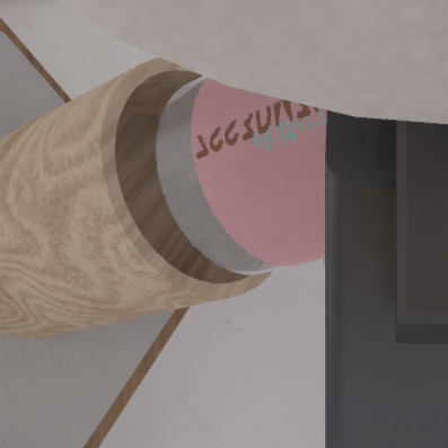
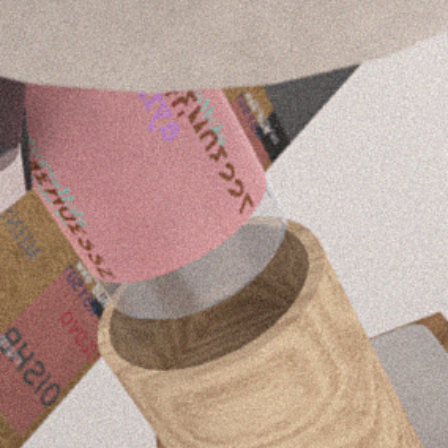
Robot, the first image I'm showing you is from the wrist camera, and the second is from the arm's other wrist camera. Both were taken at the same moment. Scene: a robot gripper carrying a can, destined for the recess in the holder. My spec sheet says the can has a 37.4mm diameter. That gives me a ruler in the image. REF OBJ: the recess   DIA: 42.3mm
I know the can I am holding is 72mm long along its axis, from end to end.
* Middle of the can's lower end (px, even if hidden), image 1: (230, 178)
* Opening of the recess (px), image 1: (208, 176)
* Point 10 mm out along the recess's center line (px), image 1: (245, 163)
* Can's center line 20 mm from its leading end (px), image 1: (311, 149)
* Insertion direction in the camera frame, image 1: [-0.81, 0.18, 0.56]
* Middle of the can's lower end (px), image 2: (196, 258)
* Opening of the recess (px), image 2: (201, 290)
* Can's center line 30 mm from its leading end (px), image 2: (121, 133)
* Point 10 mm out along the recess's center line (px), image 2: (178, 252)
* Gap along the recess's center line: 6.5 mm
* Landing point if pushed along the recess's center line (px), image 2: (210, 283)
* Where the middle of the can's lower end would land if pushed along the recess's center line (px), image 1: (206, 186)
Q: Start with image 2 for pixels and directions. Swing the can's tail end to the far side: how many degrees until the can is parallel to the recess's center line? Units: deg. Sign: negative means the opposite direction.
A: 0
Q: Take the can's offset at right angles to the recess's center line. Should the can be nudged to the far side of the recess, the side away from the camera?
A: No
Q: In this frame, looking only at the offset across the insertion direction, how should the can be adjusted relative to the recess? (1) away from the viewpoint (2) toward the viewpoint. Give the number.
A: 2
